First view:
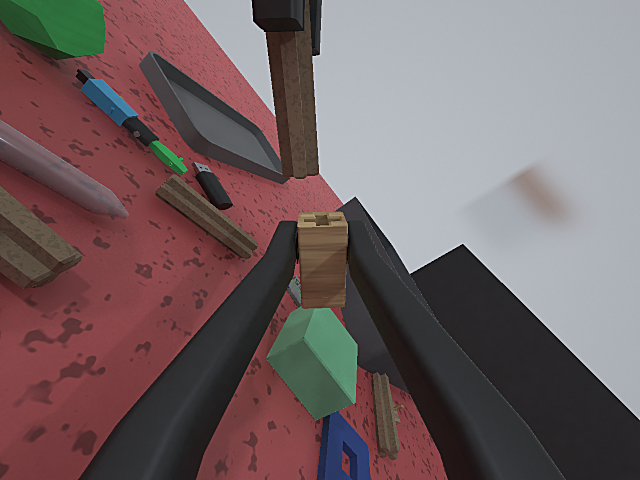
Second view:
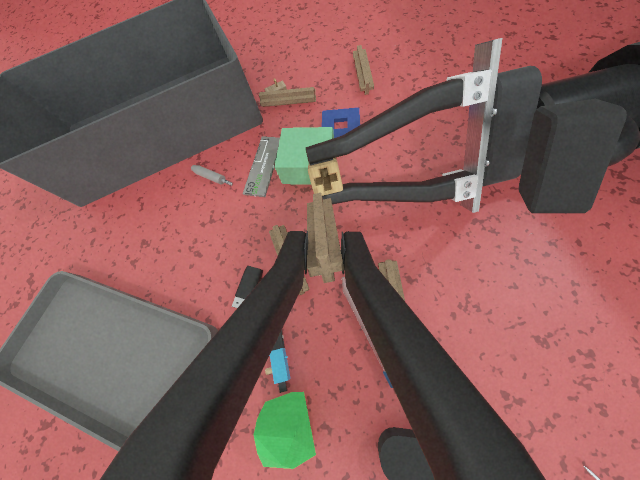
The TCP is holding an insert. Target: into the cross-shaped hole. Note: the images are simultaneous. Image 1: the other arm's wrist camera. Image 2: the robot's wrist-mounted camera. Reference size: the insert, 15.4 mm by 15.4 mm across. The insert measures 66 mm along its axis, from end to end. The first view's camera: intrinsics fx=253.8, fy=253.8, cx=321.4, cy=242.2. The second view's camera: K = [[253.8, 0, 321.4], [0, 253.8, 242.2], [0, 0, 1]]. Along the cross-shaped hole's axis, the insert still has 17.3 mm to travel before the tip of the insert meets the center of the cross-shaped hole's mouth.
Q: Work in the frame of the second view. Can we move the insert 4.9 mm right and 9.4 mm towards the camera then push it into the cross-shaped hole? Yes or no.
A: No. Tilt the insert's tail end 3° towards the camera, pivoting on its leading end. Then make that move, and guide it straight in.
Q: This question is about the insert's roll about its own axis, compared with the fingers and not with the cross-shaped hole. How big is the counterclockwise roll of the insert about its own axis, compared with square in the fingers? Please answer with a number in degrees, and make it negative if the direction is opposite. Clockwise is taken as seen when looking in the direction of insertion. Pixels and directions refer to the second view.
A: 12
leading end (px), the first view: (301, 175)
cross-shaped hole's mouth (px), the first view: (321, 218)
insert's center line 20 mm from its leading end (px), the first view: (296, 124)
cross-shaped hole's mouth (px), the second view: (325, 180)
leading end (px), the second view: (319, 203)
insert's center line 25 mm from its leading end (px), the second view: (321, 223)
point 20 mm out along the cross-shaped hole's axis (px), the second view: (326, 190)
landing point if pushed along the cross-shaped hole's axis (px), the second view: (319, 193)
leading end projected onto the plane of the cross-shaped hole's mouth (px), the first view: (302, 214)
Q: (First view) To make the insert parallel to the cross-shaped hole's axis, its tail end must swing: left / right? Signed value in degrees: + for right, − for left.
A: 3
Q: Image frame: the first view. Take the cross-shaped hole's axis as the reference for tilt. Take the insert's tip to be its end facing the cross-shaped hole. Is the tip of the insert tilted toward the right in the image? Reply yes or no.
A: yes
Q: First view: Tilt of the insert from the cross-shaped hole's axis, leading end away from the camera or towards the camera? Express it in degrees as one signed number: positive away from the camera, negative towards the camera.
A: 1
